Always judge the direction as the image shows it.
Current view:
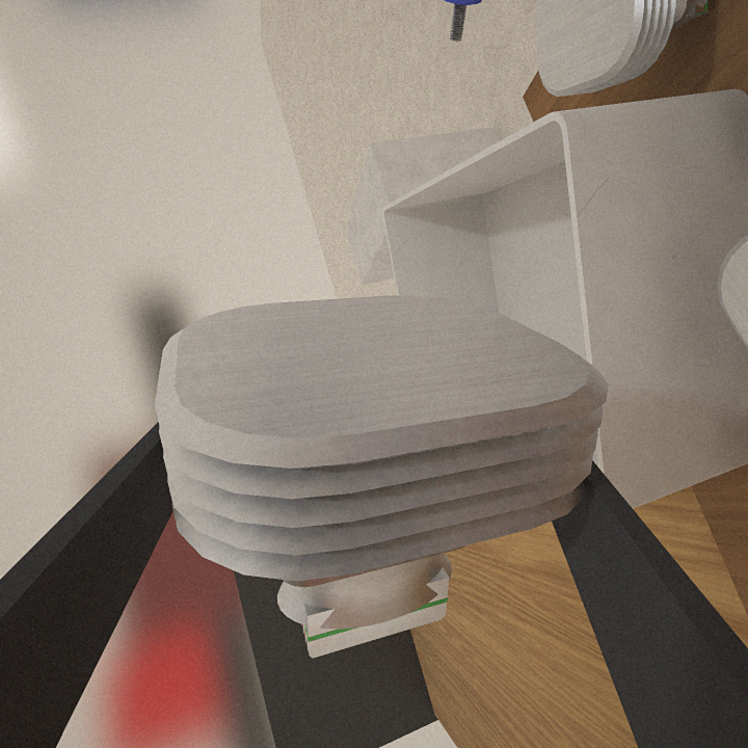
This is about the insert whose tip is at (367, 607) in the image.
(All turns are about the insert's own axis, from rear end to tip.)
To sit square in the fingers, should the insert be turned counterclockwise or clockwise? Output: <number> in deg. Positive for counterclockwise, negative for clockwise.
-20
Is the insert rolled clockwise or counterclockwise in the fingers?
Counterclockwise
